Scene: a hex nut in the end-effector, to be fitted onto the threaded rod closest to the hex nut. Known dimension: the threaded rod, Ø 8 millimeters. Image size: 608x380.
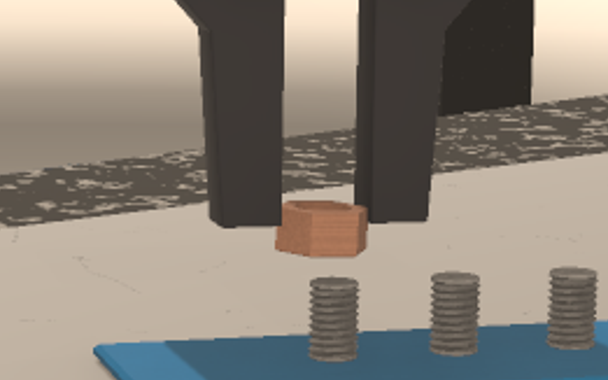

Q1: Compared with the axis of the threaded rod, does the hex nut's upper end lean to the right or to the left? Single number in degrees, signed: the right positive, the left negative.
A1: 2

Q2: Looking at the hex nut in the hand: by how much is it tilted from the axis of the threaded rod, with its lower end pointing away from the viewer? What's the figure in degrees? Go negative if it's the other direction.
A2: -1
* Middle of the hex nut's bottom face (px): (320, 250)
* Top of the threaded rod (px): (334, 281)
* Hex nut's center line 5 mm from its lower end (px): (322, 218)
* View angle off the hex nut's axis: 80°
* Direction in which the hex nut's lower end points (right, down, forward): [-0.04, 0.98, 0.19]
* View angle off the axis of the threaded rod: 79°

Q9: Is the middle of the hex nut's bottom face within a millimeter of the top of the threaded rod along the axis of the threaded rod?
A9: No
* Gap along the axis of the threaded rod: 5 mm
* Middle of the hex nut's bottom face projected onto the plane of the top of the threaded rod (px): (320, 282)
